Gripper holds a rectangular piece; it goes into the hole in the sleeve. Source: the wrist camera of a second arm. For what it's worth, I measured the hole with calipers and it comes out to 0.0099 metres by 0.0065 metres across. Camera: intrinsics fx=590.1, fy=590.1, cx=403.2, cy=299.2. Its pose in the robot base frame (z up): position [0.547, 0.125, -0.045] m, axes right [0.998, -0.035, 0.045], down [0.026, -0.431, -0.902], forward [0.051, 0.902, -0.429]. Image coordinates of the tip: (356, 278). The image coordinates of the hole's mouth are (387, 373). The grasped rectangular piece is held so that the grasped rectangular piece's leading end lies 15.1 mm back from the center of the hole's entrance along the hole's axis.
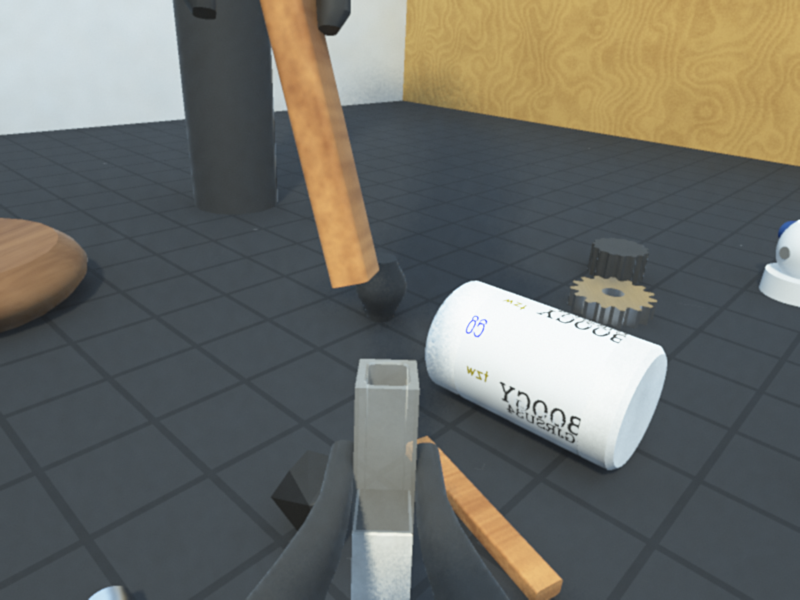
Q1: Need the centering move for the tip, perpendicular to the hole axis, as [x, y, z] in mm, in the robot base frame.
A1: [5.3, -0.9, 0.2]

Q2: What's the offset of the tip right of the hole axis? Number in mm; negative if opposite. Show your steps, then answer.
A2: Tip at (356, 278), hole at (387, 373)
Gap along the axis ≈ 15.1 mm
Pushed straight in, it lands at (354, 370)
Its miss has a component of 33.1 px left
Scale that way ≈ 6.25 px/mm
Offset = 33.1 / 6.25 = 5.3 mm
=> -5.3

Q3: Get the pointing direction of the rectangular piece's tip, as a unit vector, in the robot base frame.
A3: [0.25, -0.21, -0.95]

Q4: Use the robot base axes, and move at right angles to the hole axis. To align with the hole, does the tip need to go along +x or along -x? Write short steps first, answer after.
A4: Move right ≈ 5.3 mm, along [1.00, 0.00, 0.00]
Move farther from the camera ≈ -0.9 mm, along [0.00, 0.98, -0.20]
x: 5.3 × 1.0 + -0.9 × 0.0 = 5.3 mm
=> +x

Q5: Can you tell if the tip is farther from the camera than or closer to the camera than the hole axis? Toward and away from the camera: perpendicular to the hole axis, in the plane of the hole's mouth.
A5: Farther

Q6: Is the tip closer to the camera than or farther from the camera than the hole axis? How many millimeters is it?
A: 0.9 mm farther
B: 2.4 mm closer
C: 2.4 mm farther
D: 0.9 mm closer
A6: A

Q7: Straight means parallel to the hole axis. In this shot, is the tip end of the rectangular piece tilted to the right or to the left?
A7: It's tilted to the right.

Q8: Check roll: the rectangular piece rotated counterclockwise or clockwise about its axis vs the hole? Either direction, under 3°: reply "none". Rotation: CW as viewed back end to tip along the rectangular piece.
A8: Clockwise
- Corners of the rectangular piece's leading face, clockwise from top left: (330, 288), (346, 274), (380, 268), (367, 282)
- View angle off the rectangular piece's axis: 80°
